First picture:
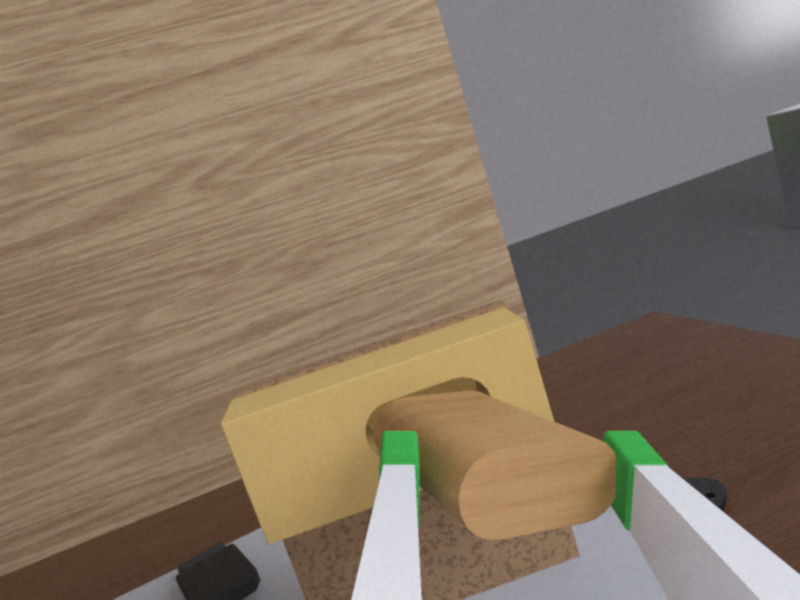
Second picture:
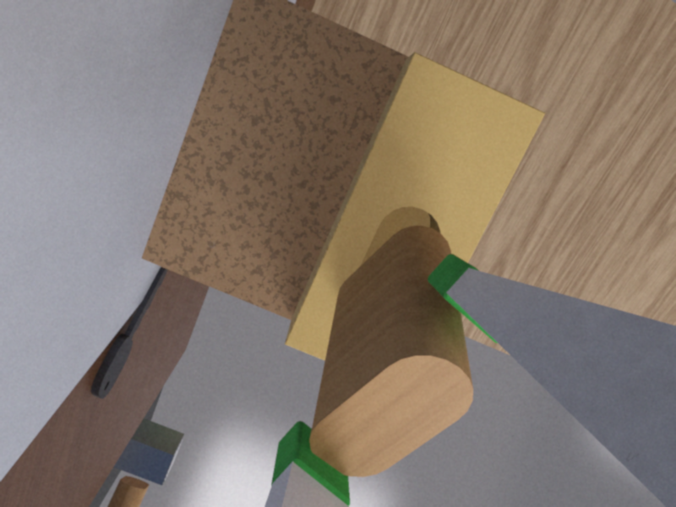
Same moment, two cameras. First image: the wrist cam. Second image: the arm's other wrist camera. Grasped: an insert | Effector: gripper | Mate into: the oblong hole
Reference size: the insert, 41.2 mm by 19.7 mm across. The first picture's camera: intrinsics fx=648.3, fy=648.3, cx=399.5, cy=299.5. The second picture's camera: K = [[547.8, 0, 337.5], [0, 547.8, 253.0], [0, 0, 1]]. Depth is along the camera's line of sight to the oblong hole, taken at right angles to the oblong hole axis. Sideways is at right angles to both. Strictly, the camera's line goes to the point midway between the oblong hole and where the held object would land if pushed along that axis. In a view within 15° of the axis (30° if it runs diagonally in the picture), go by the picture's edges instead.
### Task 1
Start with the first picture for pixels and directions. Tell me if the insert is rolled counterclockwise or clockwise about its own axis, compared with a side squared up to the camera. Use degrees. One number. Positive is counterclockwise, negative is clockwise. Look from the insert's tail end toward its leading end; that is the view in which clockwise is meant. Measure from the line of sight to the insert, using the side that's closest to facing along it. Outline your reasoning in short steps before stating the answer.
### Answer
Across its leading end, its midline runs from [436, 393] to [438, 457]
Square to the camera, that would run from [453, 397] to [421, 454]
So it's rolled about 34° counterclockwise
So: +34
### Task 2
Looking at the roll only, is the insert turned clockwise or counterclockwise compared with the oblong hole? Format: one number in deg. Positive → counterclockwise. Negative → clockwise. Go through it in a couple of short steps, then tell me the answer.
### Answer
Across its leading end, its midline runs from [436, 393] to [438, 457]
Matched to the oblong hole, that would run from [427, 396] to [446, 454]
So it's rolled about 18° clockwise
So: -18
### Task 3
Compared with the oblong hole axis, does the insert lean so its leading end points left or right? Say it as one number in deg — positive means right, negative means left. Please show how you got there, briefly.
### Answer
Leading end at [437, 425]
50 mm back along its center line: [522, 475]
If it were straight, that would be at [474, 500]
The difference has a component of 54.5 px right
At about 4.31 px/mm, that's 54.5 / 4.31 = 12.6 mm
Its tail end leans asin(12.6 / 50) = 15° that way, so its leading end points left
So: -15
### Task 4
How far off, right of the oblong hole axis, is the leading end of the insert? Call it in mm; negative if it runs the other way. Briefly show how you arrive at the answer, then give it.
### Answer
Leading end at [437, 425], oblong hole at [429, 419]
Gap along the axis ≈ 6.2 mm
Pushed straight in, it lands at [433, 418]
Its miss has a component of 4.1 px right
Scale that way ≈ 3.17 px/mm
Offset = 4.1 / 3.17 = 1.3 mm
So: +1.3
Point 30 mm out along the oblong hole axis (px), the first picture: [447, 456]
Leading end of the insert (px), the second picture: [392, 277]
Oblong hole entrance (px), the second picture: [393, 268]
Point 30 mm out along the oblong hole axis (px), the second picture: [402, 300]
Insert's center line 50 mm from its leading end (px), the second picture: [388, 391]
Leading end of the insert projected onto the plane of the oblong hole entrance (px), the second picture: [390, 272]
